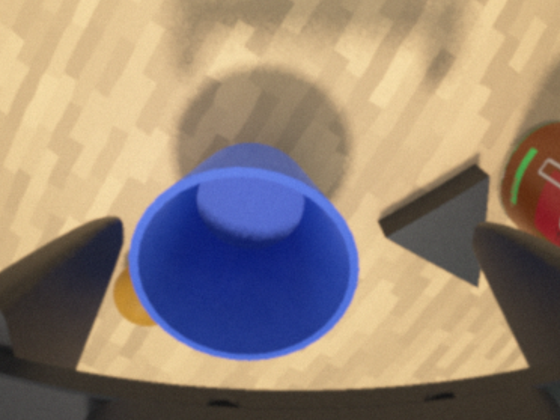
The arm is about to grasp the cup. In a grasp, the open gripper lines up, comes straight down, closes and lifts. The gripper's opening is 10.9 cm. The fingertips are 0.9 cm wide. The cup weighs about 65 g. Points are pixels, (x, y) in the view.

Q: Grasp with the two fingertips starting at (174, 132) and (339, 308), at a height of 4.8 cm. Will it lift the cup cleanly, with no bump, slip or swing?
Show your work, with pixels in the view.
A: Way in: clear.
The fingers overlap it by 2.7 cm from their tips.
Width at the pads: 8.6 cm
Once gripped, the pads press on it about 5° from head-on.
Weight: about 65 g
Center of mass: (247, 228), 0.9 cm horizontally from the middle of where it's gripped
The pads can hold that.
Answer: Yes
